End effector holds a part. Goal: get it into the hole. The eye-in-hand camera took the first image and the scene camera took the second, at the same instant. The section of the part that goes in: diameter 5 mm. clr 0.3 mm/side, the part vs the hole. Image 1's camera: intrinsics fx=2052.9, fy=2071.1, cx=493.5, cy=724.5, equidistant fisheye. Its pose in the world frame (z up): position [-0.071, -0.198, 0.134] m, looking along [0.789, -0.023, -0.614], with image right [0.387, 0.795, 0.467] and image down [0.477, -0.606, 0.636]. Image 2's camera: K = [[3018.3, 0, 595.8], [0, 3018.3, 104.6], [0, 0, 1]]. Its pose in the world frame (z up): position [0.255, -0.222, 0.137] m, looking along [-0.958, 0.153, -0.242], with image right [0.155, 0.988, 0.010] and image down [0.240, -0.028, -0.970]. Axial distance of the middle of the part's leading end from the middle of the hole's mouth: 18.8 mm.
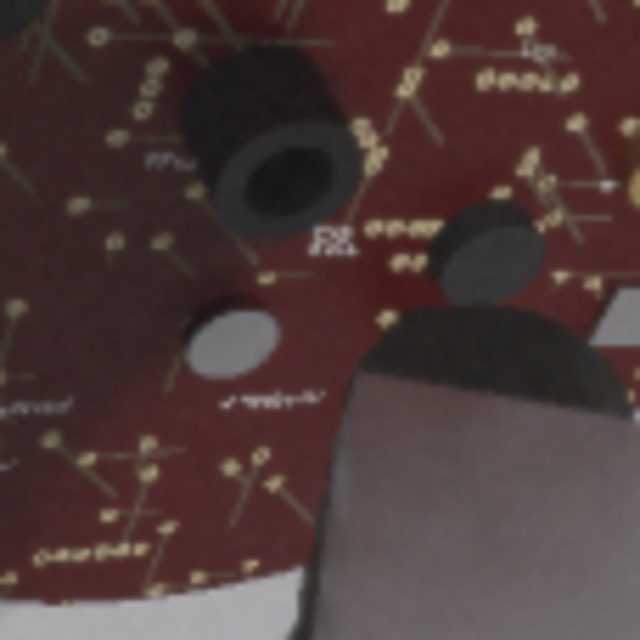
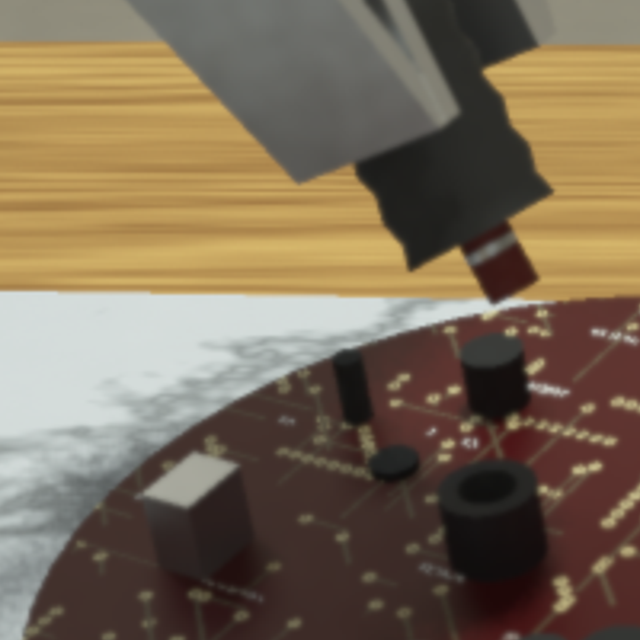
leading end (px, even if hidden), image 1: (497,365)
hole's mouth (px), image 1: (290,182)
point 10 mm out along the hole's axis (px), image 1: (350,303)
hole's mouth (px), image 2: (487,486)
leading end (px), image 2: (515,293)
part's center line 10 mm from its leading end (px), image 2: (461,193)
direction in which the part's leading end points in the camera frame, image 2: [0.48, 0.88, 0.00]
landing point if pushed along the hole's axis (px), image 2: (545,472)
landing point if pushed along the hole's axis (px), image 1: (369,130)
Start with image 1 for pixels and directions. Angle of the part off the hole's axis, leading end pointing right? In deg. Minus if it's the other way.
19
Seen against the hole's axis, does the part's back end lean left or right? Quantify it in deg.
left, 19 degrees
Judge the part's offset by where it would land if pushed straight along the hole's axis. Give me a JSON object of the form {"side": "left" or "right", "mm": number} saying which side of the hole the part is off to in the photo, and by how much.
{"side": "right", "mm": 5}
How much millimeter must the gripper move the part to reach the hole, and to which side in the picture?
5 mm to the left
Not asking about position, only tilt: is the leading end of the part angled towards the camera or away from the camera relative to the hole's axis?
away
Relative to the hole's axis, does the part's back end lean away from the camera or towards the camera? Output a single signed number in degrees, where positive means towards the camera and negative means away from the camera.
27
